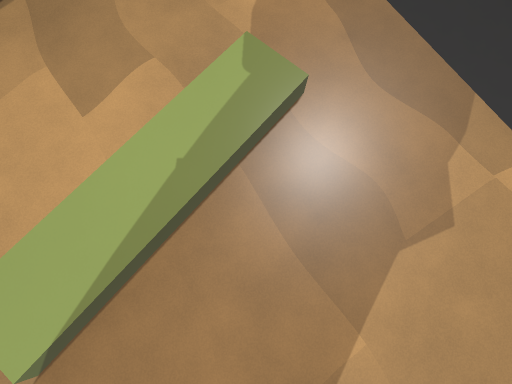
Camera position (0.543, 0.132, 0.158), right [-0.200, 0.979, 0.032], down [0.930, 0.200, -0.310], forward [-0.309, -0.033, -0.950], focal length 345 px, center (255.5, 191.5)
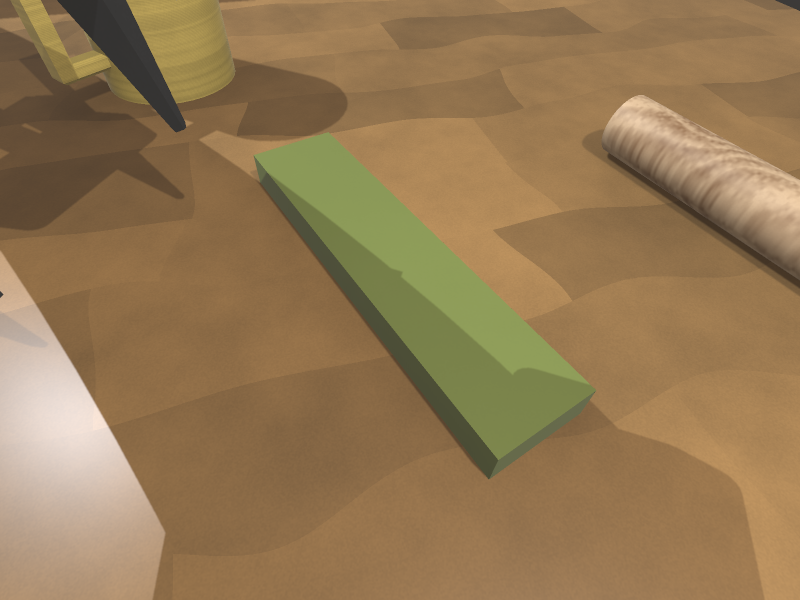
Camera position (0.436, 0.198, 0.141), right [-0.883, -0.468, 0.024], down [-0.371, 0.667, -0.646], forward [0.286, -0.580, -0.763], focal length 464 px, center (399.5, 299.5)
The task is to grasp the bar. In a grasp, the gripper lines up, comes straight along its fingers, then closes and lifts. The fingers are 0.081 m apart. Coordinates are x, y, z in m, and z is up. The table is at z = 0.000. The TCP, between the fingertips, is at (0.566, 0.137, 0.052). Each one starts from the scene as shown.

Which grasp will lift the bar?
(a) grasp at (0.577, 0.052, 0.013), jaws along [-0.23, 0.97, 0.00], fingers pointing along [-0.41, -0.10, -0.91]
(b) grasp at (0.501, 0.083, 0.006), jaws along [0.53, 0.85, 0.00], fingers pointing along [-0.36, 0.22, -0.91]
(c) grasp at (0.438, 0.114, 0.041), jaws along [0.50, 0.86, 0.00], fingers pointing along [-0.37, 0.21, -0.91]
(b)

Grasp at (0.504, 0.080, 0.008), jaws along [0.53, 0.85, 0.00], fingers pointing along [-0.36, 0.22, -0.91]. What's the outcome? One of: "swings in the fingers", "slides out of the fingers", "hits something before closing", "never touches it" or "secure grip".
secure grip

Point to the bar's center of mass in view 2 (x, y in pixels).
(388, 261)
